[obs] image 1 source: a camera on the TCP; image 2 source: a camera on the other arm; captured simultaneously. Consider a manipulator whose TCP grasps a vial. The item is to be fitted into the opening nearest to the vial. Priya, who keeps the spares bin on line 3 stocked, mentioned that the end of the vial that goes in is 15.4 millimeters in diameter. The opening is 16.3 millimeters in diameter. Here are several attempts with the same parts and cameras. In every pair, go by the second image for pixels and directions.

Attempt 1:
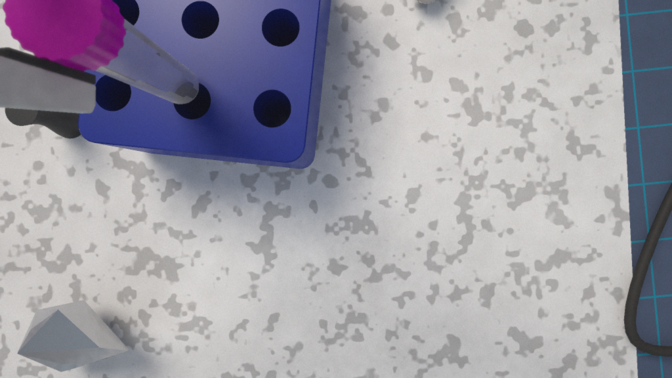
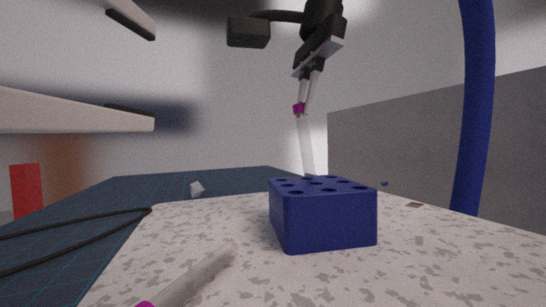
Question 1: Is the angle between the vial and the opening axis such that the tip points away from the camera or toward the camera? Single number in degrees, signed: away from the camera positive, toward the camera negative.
-1
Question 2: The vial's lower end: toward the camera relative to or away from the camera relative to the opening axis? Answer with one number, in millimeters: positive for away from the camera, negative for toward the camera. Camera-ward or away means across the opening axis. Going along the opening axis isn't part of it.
-3.5
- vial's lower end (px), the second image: [310, 178]
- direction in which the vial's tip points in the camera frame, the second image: [0.15, 0.99, 0.01]
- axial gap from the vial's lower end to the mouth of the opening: 0.3 mm

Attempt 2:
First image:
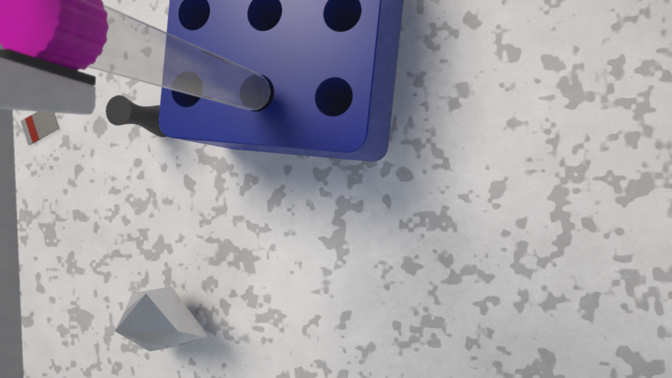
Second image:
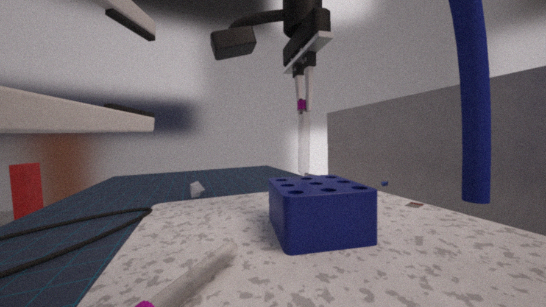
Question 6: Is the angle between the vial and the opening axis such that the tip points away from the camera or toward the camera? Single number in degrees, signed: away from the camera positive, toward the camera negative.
-3
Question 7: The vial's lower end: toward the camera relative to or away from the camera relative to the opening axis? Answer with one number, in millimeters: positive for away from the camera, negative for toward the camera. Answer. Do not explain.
0.1
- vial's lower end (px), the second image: [303, 175]
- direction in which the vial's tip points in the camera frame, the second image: [-0.01, 1.00, 0.01]
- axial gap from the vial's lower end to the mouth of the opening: 4.7 mm
